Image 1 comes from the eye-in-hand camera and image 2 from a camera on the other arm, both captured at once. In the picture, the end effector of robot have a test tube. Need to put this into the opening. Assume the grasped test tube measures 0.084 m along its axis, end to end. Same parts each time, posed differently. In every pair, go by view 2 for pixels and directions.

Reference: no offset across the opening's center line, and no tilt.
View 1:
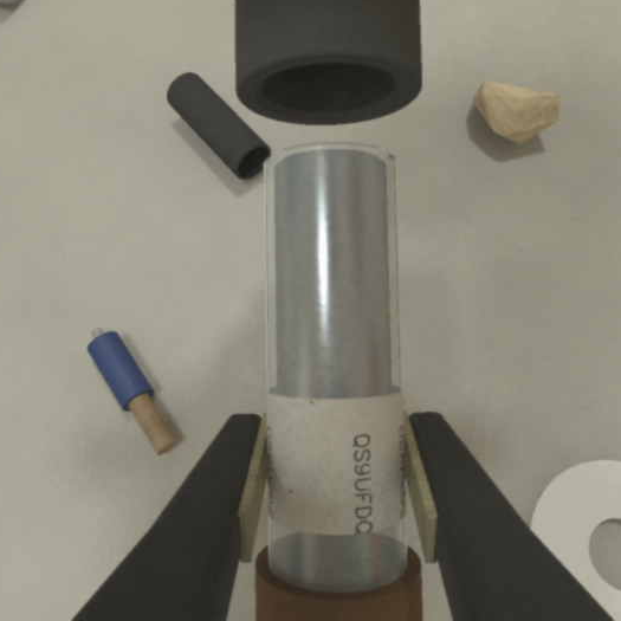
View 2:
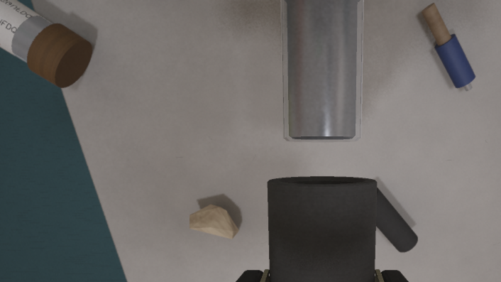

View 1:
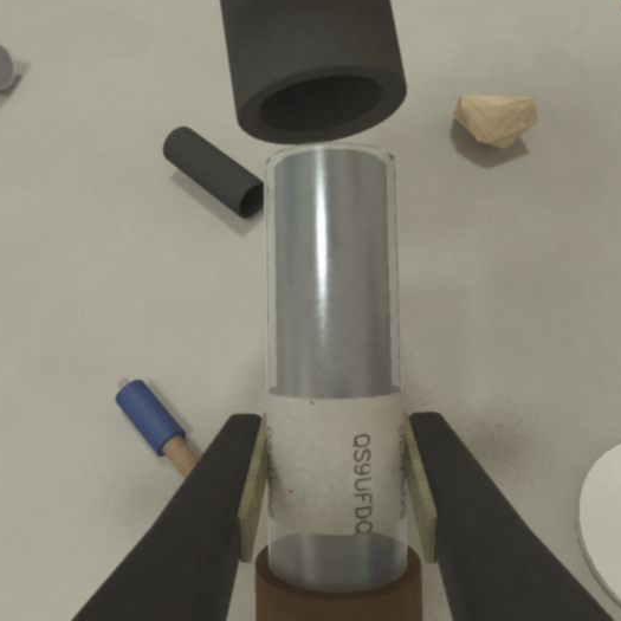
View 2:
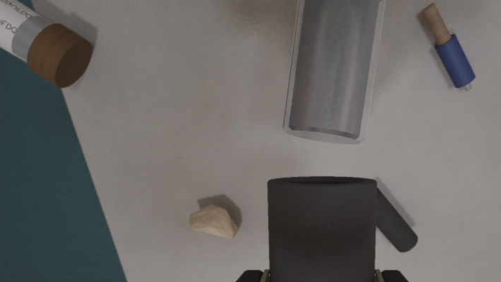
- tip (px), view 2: (323, 137)
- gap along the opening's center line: 12.6 mm
